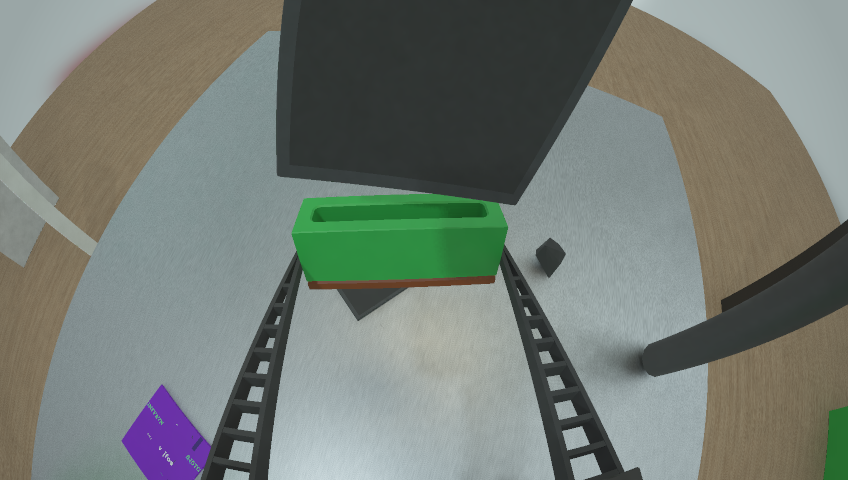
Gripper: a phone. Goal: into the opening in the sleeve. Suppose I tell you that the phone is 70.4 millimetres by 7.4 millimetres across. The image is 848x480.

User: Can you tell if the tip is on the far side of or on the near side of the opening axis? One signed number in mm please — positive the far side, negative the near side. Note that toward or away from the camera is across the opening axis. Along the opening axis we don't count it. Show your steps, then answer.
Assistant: Tip at (404,183), opening at (399,210)
Gap along the axis ≈ 32.8 mm
Pushed straight in, it lands at (405,264)
Its miss has a component of 54.1 px to the near side
Scale that way ≈ 1.73 px/mm
Offset = 54.1 / 1.73 = 31.3 mm
Final answer: -31.3

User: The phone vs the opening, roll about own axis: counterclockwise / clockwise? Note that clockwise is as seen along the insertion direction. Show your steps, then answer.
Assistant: Across its tip, its midline runs from (281,170) to (510,198)
Matched to the opening, that would run from (283,164) to (512,204)
So it's rolled about 4° counterclockwise
Final answer: Counterclockwise

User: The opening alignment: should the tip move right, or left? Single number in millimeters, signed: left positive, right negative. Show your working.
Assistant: Tip at (404,183), opening at (399,210)
Gap along the axis ≈ 32.8 mm
Pushed straight in, it lands at (405,264)
Its miss has a component of 5.1 px right
Scale that way ≈ 2.63 px/mm
Offset = 5.1 / 2.63 = 1.9 mm
Final answer: 1.9

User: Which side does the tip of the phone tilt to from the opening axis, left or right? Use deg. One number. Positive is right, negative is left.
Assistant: -14

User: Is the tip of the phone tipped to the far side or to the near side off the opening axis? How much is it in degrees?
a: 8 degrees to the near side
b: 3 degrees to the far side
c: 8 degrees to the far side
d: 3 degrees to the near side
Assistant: c

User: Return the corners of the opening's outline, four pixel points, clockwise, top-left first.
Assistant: (315,206), (483,201), (488,216), (310,221)

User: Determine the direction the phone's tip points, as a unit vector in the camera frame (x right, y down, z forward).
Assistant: [-0.27, 0.63, 0.73]

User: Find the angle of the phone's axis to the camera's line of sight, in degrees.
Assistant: 51

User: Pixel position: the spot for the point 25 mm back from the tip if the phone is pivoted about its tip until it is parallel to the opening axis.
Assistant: (403,98)
